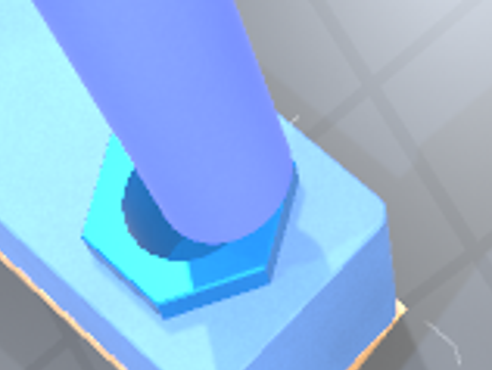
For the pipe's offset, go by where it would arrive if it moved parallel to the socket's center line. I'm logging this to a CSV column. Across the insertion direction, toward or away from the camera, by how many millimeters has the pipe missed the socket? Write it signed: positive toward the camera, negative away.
5.9
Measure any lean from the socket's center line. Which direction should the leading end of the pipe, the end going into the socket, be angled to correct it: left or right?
left
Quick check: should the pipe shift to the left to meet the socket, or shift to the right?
It should shift to the left.
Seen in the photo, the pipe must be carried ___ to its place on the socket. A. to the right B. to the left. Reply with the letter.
B
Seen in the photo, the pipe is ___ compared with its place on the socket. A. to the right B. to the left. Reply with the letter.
A
